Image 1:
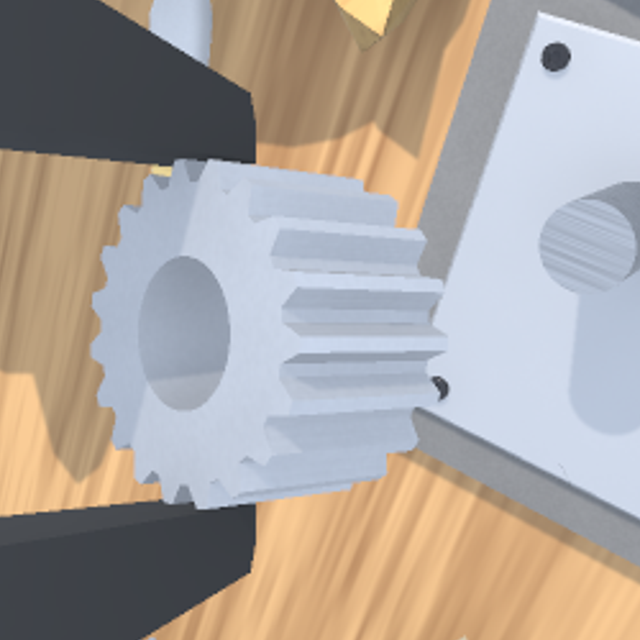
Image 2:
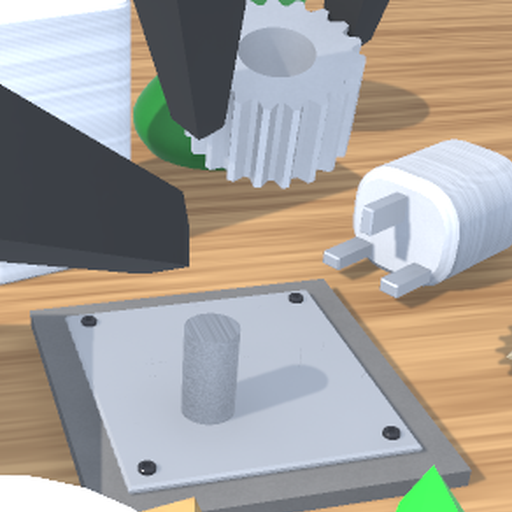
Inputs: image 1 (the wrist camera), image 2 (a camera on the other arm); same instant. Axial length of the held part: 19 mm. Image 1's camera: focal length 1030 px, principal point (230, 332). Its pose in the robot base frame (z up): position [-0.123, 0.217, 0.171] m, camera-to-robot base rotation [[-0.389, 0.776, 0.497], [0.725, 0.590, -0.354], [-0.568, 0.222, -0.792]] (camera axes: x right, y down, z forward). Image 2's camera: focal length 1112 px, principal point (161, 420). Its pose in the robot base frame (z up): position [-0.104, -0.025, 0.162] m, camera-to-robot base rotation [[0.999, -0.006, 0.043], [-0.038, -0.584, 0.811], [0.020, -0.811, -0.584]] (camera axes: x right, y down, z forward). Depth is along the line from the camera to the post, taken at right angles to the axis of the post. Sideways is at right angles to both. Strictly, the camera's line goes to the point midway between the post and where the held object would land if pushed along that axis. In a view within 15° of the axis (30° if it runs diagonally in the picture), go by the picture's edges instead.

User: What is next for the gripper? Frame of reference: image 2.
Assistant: Swing the held part's back end 19.9° away from the camera, pivoting on its leading end. Shift the held part 8.8 mm left and 8.4 mm away from the camera. Then slide it straight on.
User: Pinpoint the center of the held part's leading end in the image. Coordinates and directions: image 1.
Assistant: (324, 333)
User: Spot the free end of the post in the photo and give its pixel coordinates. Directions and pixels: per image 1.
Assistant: (586, 247)
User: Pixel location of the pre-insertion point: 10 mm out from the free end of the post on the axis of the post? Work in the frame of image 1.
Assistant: (563, 259)
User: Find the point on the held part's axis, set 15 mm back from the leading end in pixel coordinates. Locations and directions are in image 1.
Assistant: (211, 333)
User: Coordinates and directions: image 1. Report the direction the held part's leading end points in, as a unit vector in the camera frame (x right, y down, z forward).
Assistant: [0.78, 0.00, 0.63]
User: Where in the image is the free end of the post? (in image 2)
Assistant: (212, 327)
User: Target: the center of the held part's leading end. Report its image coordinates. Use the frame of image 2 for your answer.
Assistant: (267, 130)
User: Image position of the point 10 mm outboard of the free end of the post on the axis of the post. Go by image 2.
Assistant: (214, 289)
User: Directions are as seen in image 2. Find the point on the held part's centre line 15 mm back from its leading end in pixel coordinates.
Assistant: (275, 67)
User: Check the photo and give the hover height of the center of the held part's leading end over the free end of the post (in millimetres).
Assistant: 50.8 mm
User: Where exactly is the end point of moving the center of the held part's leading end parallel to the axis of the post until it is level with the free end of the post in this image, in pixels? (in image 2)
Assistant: (249, 349)
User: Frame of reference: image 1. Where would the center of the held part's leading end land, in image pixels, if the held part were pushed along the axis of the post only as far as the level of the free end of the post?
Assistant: (500, 254)
